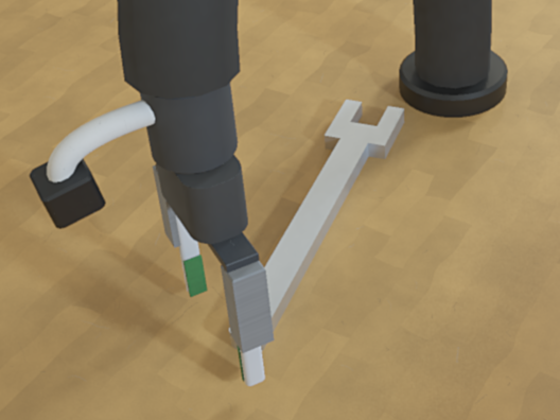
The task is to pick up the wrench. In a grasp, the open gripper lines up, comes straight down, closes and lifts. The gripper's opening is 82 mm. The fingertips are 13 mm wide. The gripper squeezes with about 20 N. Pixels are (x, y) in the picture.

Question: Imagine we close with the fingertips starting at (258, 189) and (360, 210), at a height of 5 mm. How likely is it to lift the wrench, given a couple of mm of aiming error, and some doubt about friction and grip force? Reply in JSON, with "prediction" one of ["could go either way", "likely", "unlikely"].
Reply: {"prediction": "likely"}
